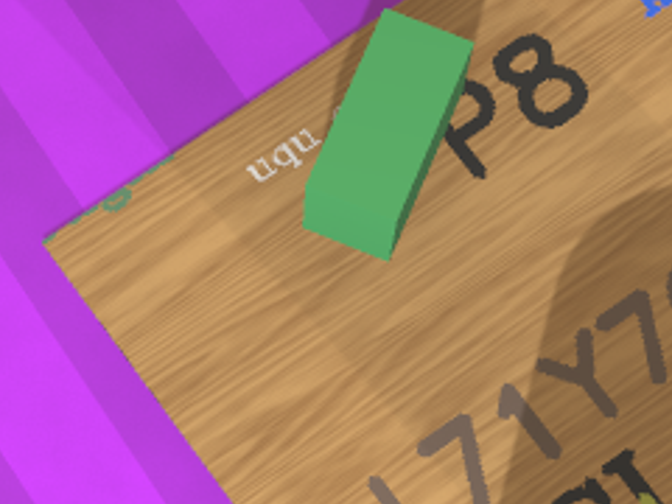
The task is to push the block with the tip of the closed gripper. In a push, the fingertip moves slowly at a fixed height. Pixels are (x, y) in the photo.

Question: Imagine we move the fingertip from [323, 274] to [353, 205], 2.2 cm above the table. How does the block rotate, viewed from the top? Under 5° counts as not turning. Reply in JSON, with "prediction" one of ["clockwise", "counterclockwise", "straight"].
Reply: {"prediction": "straight"}
